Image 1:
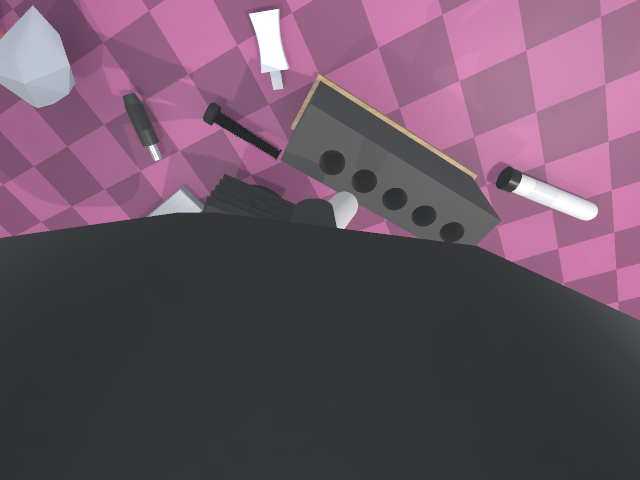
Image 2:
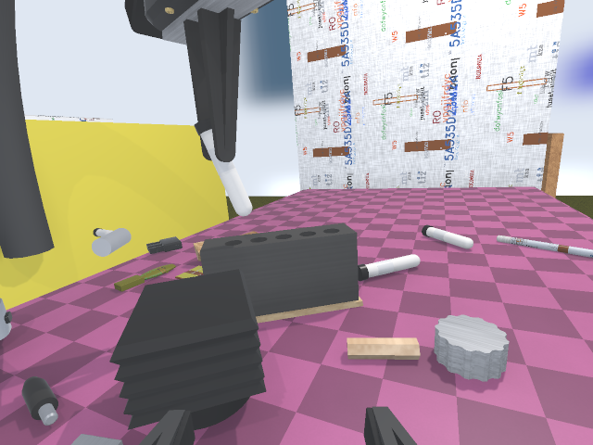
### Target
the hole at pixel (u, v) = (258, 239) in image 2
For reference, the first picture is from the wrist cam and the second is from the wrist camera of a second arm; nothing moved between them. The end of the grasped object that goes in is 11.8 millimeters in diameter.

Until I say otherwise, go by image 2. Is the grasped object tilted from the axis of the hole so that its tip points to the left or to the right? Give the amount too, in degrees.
right, 17°
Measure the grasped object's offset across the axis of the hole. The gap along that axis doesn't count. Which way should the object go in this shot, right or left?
It should go right.
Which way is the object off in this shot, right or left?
It's off to the left.
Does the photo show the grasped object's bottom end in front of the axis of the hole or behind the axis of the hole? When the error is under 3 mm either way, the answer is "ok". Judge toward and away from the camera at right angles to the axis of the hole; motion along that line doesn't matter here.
in front
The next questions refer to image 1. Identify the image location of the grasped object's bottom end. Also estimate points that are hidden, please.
(347, 201)
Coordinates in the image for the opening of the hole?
(364, 181)
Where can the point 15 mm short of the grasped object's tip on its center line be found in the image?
(338, 212)
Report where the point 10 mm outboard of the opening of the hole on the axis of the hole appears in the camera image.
(364, 190)
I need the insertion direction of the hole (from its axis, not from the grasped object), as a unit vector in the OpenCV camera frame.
[0.08, -0.56, 0.83]
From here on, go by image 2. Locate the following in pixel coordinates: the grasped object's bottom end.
(246, 215)
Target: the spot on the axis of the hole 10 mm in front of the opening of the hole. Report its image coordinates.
(257, 226)
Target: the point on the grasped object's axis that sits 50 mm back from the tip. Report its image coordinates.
(214, 144)
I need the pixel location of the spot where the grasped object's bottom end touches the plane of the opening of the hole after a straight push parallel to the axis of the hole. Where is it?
(250, 242)
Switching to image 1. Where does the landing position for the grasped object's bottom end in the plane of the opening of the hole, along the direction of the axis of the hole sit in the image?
(347, 182)
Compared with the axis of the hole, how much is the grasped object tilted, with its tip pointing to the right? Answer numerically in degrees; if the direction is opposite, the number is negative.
13
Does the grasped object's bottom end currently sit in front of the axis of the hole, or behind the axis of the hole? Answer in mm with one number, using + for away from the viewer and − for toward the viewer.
0.5
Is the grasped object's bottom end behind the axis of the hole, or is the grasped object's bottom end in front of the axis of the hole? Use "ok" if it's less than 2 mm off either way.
ok
